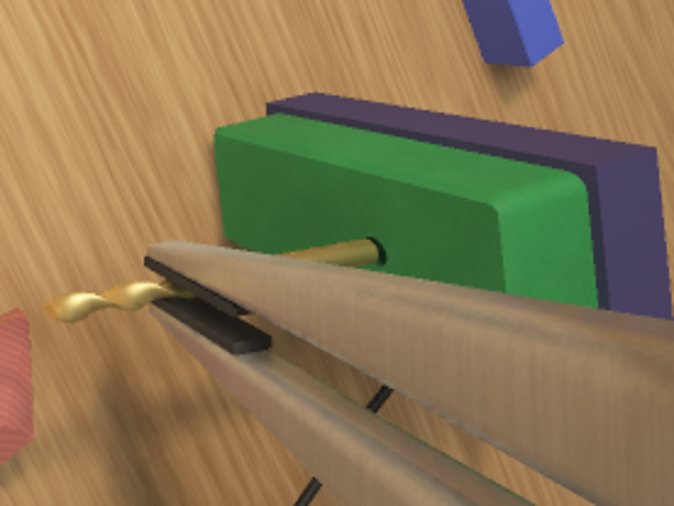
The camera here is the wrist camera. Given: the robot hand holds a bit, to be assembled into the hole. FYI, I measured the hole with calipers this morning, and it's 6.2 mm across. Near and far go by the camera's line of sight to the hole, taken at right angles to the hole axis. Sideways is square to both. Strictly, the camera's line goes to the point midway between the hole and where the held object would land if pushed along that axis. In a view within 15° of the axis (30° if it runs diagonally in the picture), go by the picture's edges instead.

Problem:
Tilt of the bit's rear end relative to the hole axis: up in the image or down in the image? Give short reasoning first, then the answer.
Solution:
Leading end at [369, 251]
50 mm back along its center line: [168, 289]
If it were straight, that would be at [167, 314]
The difference has a component of 23.5 px up in the image
At about 5.96 px/mm, that's 23.5 / 5.96 = 3.9 mm
Its rear end leans asin(3.9 / 50) = 4° that way, so its leading end points down in the image
Final answer: Up
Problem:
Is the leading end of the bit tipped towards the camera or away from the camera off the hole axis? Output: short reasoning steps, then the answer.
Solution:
Leading end at [369, 251]
50 mm back along its center line: [168, 289]
If it were straight, that would be at [167, 314]
The difference has a component of 8.4 px towards the camera
At about 2.78 px/mm, that's 8.4 / 2.78 = 3.0 mm
Its rear end leans asin(3.0 / 50) = 3° that way, so its leading end points away from the camera
Final answer: Away
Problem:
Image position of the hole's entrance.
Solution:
[374, 251]
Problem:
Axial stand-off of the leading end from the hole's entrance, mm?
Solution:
3.2 mm
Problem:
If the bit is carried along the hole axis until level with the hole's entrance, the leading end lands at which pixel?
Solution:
[381, 247]
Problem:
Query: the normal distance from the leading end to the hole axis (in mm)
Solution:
2.4 mm
